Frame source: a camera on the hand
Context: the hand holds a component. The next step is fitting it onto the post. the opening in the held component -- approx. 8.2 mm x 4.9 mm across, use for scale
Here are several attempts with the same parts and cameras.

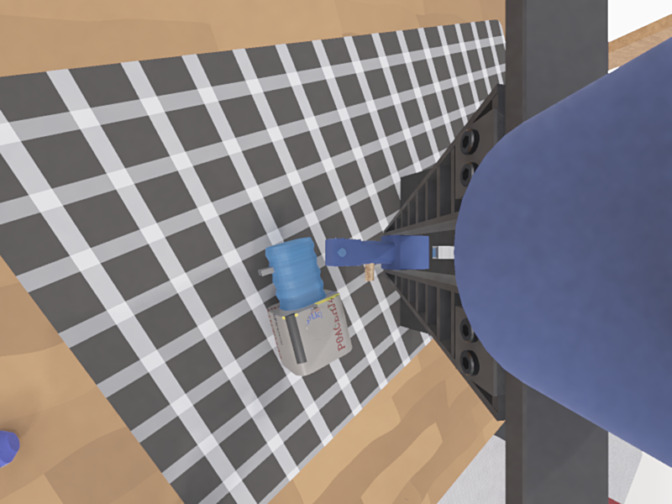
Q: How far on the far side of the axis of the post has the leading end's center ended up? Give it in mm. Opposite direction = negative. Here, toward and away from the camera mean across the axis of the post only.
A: -0.1
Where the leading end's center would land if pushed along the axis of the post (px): (434, 252)
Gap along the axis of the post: 13.6 mm

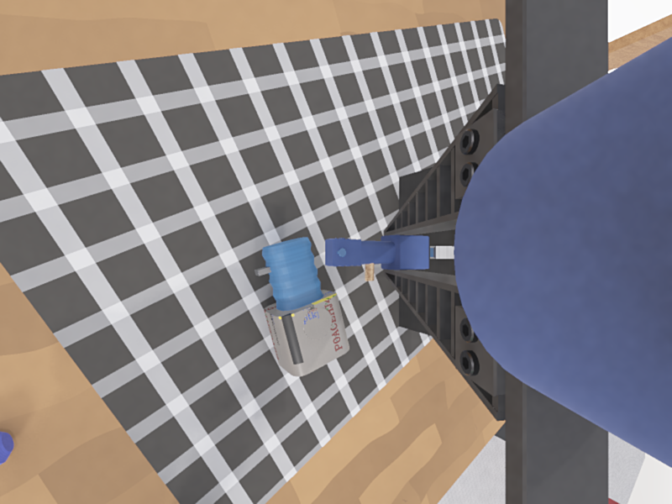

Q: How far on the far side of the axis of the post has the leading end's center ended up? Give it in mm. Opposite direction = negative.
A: 0.0
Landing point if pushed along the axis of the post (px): (431, 252)
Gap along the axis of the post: 11.2 mm

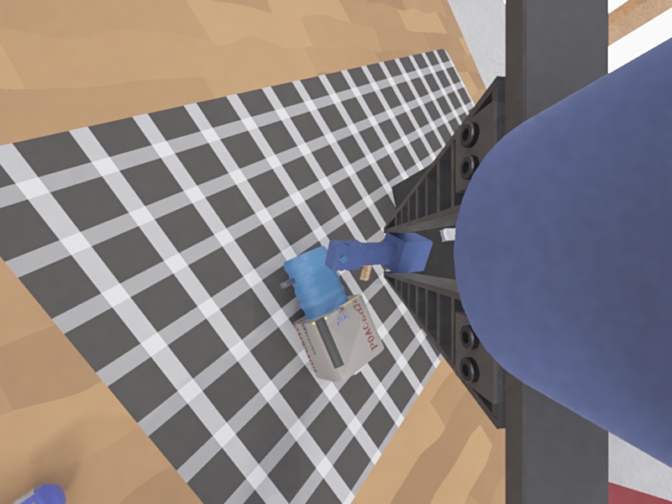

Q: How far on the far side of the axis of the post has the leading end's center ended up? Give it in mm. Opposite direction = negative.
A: -2.3
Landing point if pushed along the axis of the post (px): (446, 248)
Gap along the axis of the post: 27.3 mm

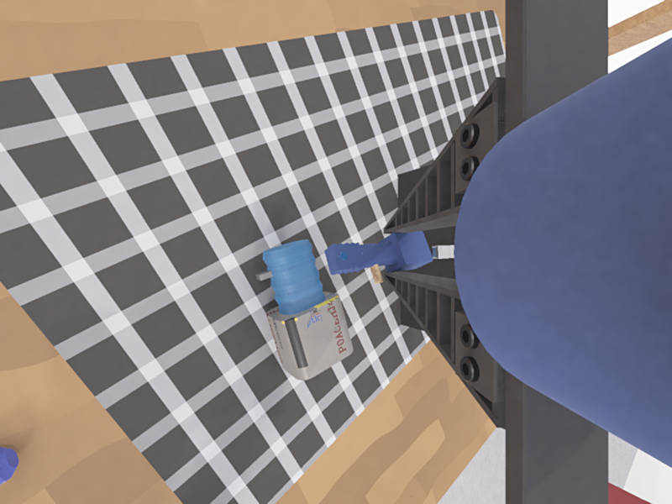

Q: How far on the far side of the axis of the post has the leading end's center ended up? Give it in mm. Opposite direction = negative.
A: 1.9
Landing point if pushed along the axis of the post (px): (431, 249)
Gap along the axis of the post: 11.3 mm
